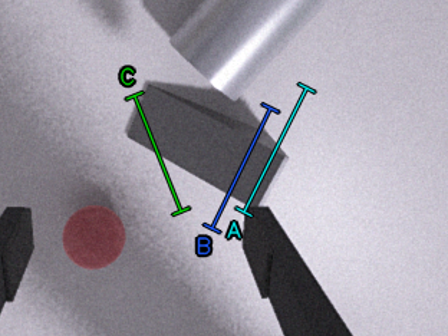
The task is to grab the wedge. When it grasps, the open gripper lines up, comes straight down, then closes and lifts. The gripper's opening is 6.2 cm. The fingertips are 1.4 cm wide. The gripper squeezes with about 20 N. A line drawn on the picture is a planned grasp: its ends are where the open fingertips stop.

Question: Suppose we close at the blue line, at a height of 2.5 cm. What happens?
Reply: It's held firmly, and lifts cleanly.
